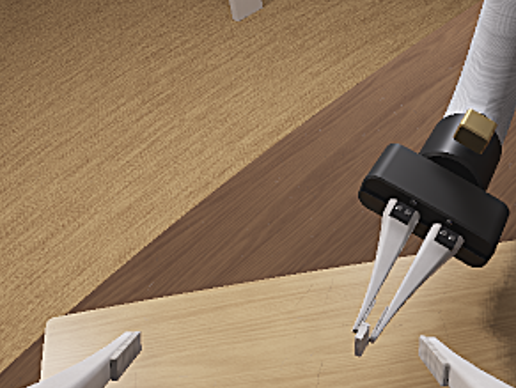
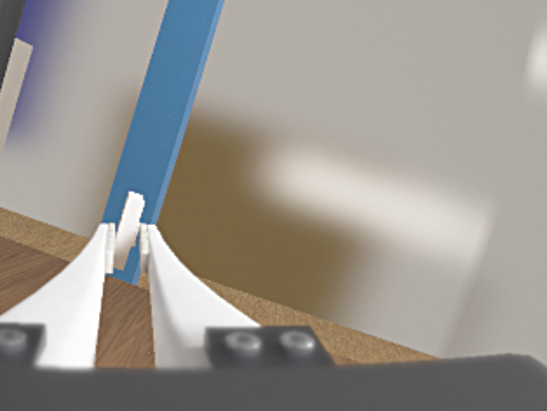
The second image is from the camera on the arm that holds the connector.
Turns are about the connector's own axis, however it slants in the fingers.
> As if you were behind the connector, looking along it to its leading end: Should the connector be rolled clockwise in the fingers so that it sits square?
no
